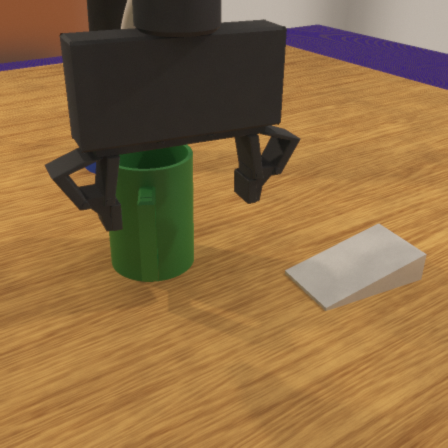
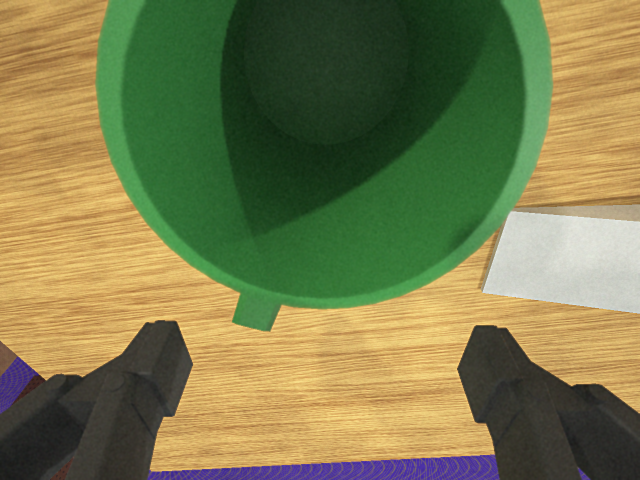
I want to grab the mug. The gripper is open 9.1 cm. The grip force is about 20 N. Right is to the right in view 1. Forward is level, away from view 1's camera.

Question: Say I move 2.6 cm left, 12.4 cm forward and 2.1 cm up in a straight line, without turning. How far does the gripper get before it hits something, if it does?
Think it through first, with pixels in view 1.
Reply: Path of the gripper's tip: (181, 209) to (160, 121)
Height above the table: 8.1 cm to 10.2 cm
After 5.2 cm, a finger hits the mug at (108, 163).
Answer: About 5.2 cm
